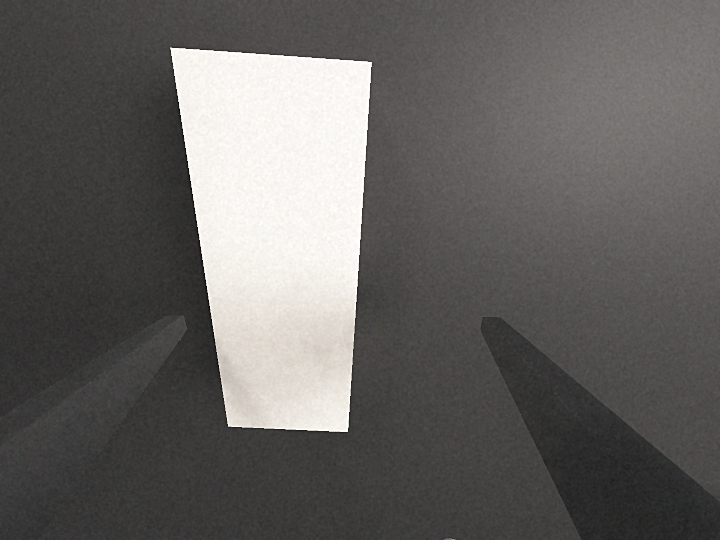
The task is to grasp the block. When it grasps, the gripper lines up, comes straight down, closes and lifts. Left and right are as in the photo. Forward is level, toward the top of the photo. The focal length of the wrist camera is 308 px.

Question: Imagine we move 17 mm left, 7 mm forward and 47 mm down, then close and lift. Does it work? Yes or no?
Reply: Yes
